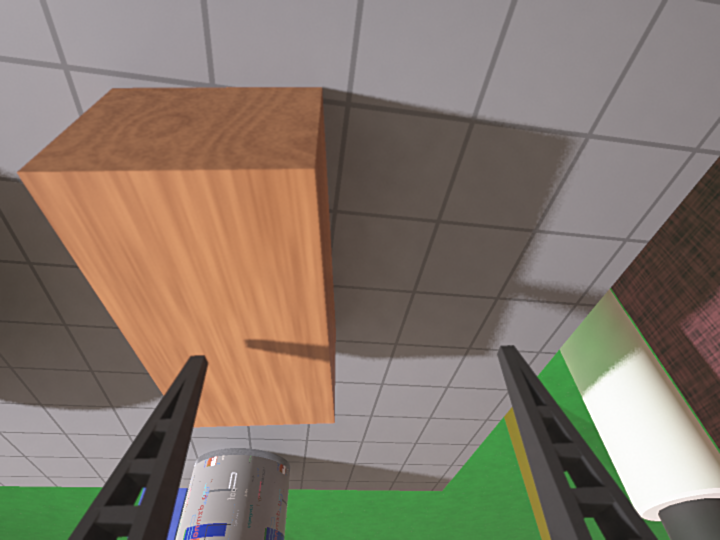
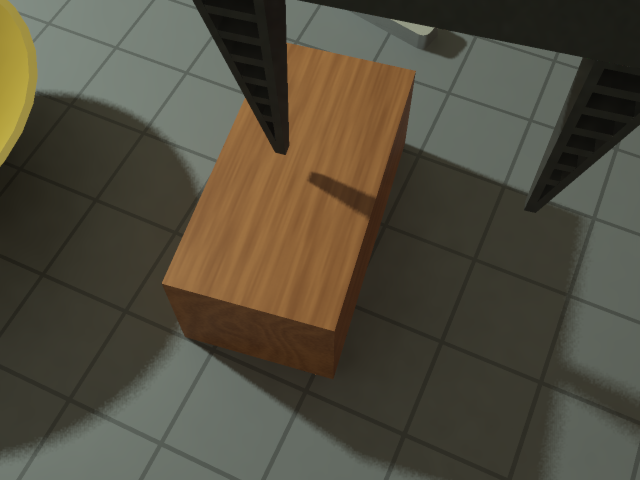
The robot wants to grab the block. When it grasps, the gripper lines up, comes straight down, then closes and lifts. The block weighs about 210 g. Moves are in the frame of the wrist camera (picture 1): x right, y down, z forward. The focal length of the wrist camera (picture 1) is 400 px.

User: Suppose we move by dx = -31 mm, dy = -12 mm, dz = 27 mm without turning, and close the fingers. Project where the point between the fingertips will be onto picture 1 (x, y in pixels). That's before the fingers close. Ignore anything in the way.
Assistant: (271, 306)

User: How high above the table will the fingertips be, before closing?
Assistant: 28 mm

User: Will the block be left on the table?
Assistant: No.

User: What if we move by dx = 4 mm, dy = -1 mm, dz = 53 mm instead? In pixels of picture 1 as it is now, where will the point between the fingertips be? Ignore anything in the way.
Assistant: (365, 325)
